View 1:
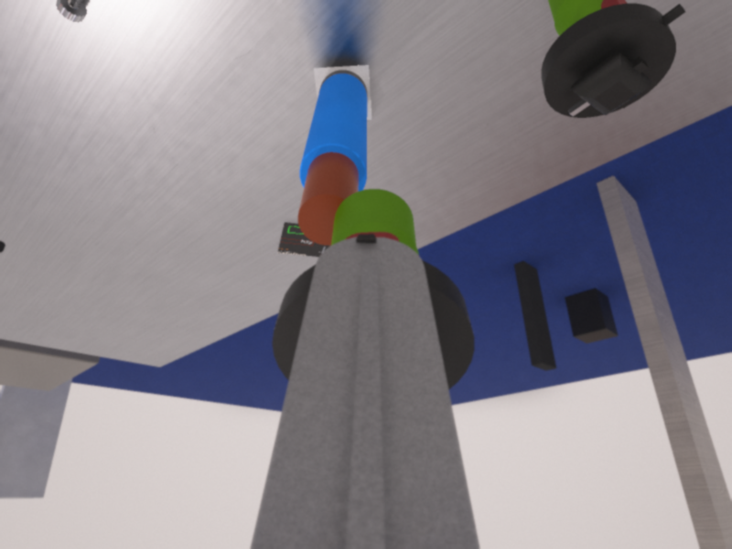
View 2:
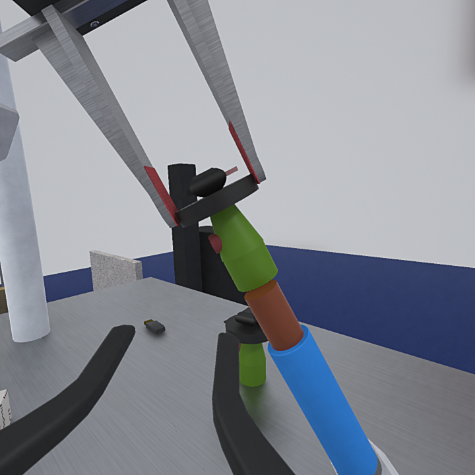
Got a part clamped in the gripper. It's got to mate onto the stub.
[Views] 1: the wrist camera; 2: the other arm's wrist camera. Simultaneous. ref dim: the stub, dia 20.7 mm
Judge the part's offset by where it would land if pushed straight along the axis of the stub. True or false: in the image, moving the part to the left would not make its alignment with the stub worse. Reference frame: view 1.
True
